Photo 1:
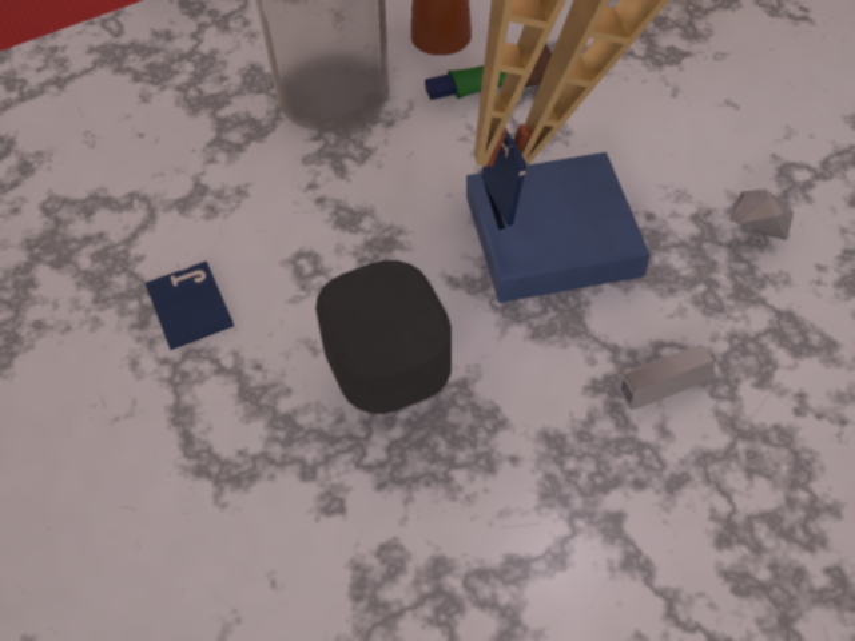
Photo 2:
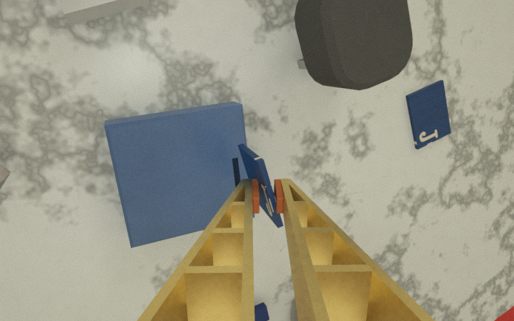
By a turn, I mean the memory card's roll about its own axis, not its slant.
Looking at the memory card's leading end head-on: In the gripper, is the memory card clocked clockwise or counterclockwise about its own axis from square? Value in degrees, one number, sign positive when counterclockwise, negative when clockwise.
-17
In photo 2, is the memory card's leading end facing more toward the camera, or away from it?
away
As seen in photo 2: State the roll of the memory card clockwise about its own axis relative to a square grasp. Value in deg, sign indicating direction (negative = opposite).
-17
